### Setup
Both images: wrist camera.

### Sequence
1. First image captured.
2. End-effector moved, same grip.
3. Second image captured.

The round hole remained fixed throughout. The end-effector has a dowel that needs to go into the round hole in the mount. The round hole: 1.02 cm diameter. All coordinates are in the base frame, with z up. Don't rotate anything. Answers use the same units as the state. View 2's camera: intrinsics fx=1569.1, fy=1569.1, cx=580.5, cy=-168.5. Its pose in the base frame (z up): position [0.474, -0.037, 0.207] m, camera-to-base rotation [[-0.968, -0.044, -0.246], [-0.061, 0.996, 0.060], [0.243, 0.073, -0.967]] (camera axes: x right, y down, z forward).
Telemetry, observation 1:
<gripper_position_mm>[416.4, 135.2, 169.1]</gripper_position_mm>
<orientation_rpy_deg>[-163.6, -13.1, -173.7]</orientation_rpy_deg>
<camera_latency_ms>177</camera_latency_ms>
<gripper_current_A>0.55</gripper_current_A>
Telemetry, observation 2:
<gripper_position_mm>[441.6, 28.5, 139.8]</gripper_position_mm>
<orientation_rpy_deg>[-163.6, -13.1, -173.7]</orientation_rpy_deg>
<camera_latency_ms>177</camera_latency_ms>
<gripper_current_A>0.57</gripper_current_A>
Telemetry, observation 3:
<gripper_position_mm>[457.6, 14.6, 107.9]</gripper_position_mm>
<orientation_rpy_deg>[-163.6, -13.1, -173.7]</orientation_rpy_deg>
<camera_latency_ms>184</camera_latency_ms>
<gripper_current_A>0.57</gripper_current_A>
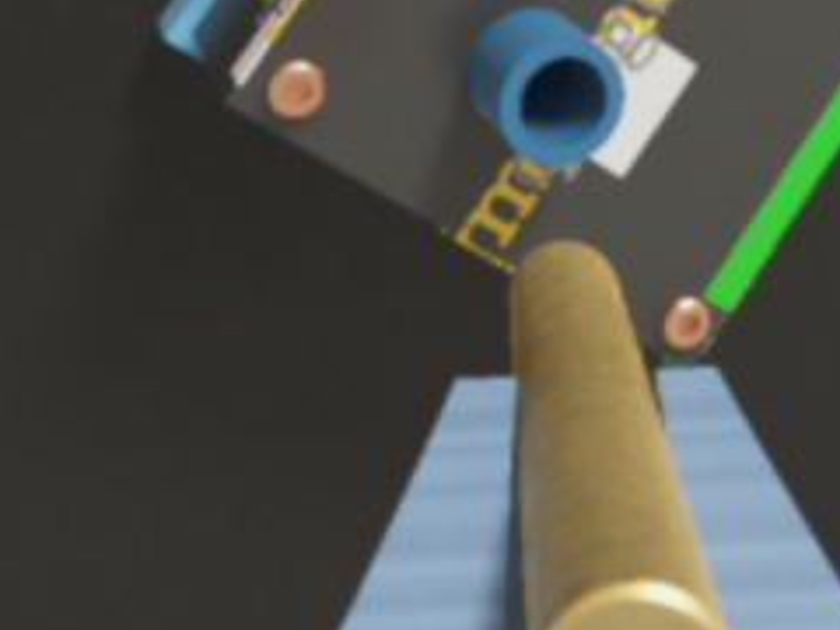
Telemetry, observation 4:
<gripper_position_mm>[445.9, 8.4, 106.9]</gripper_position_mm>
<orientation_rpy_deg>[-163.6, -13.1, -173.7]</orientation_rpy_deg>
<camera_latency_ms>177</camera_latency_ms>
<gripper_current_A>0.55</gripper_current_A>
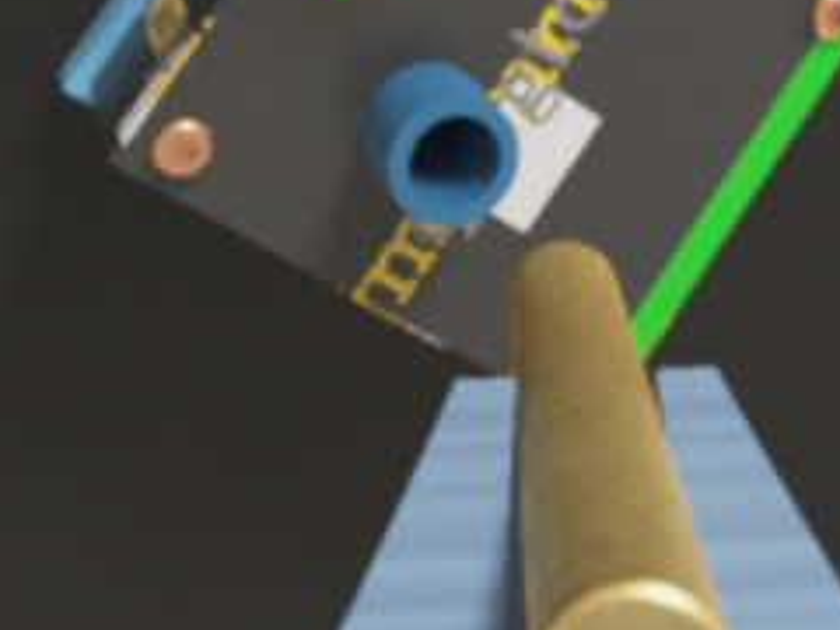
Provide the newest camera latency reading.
177 ms

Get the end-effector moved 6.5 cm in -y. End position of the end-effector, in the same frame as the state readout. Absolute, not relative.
[445.9, -56.6, 106.9]

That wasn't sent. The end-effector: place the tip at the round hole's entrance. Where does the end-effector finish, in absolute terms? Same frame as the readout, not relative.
[450.0, 5.9, 74.2]
